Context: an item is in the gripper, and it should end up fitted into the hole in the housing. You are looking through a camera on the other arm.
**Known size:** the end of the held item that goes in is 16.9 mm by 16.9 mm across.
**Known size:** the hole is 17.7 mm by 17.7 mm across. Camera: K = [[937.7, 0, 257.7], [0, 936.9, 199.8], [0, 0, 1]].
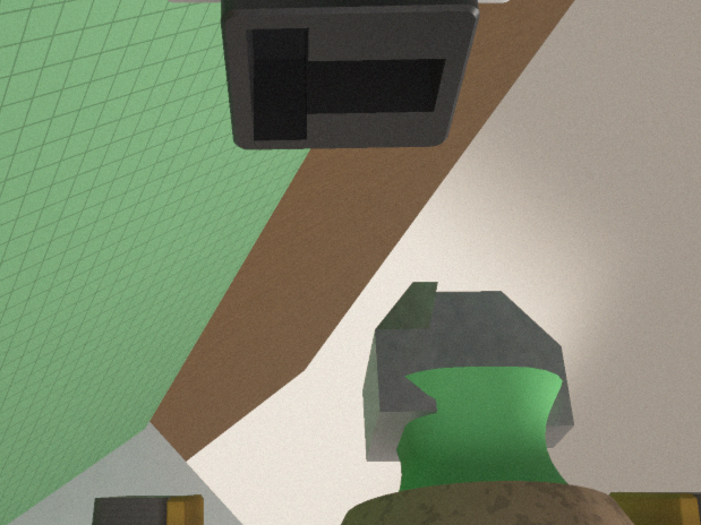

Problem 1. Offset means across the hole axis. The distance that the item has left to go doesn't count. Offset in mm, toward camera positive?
-13.6 mm
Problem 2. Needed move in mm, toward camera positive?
13.6 mm
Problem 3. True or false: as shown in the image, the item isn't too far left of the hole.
True
